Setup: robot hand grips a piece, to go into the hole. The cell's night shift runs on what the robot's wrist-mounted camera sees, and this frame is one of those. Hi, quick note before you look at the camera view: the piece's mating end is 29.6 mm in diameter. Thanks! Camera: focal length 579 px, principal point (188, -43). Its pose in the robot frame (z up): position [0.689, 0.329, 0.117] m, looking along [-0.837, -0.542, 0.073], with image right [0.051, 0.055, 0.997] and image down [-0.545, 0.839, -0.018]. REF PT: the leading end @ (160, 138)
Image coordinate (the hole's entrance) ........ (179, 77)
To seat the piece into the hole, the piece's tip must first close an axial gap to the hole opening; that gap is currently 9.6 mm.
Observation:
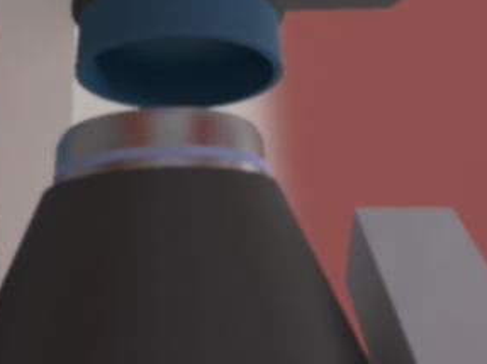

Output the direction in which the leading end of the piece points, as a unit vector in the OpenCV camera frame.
[-0.05, -0.84, 0.54]
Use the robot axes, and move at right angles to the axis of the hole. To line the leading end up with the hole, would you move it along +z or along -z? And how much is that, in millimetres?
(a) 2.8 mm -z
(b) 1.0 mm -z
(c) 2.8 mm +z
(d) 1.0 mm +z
c
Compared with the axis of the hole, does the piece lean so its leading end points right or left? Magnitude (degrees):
left, 2°
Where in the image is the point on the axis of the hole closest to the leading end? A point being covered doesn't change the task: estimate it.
(179, 139)
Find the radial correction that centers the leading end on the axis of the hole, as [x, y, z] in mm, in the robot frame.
[-0.8, 0.1, 2.8]
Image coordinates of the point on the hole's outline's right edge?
(274, 76)
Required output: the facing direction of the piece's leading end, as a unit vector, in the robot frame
[0.01, -1.00, 0.00]
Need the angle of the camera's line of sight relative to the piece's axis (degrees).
75°
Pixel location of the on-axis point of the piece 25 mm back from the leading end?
(165, 344)
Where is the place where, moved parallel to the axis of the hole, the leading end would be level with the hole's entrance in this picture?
(161, 75)
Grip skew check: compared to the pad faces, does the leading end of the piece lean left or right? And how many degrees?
left, 3°
